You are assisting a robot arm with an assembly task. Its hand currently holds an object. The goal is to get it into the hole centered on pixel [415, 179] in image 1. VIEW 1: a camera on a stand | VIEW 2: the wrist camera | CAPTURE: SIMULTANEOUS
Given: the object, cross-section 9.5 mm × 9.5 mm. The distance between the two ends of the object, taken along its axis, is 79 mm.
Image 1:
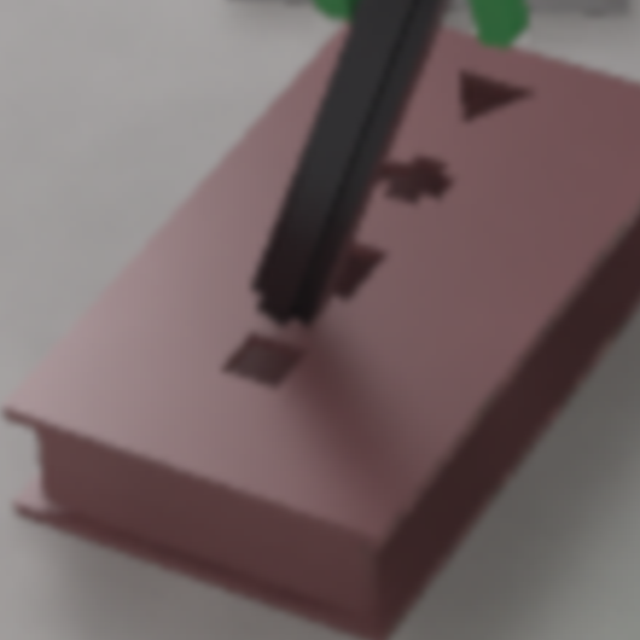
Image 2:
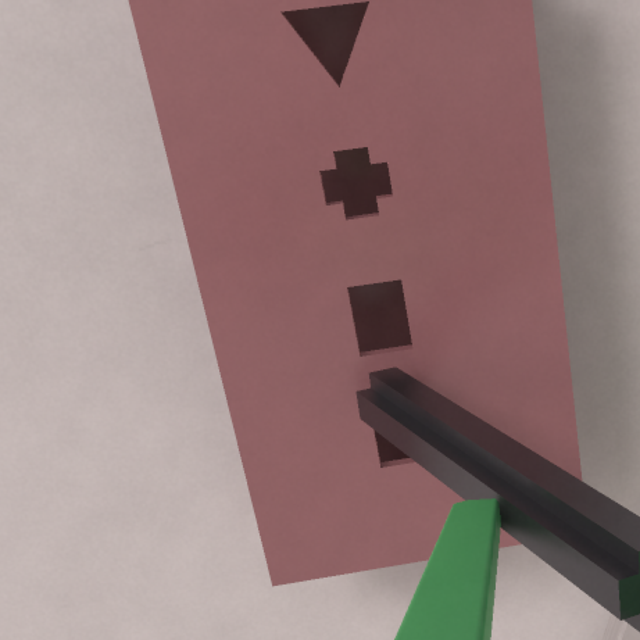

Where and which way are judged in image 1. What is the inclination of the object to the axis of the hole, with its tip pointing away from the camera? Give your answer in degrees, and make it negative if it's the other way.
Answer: 9
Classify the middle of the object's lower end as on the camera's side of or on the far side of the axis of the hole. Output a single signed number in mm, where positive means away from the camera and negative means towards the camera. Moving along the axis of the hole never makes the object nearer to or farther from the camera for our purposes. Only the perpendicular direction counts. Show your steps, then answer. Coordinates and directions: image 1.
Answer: Tip at (287,299), hole at (415,179)
Gap along the axis ≈ 3.3 mm
Pushed straight in, it lands at (289,318)
Its miss has a component of 131.9 px towards the camera
Scale that way ≈ 4.77 px/mm
Offset = 131.9 / 4.77 = 27.7 mm
Answer: -27.7
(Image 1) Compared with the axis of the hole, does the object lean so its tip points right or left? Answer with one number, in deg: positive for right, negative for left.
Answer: -17
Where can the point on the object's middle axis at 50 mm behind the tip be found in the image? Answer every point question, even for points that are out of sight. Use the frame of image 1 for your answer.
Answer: (391,36)
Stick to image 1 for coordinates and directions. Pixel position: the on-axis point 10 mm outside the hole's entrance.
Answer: (413,121)
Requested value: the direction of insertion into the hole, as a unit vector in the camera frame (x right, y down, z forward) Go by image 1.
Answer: [0.08, 0.79, 0.61]
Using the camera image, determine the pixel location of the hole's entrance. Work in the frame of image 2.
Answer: (356,183)
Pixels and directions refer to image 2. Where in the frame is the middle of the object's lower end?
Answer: (386,398)
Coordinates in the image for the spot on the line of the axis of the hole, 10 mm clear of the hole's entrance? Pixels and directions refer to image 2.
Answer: (356,195)
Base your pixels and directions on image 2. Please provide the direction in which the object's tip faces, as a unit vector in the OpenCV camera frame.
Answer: [-0.47, -0.31, 0.82]
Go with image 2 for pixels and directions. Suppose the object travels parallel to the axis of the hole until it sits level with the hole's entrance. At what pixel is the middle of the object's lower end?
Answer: (386,391)
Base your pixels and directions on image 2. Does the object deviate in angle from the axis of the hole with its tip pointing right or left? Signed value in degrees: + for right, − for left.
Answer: -19
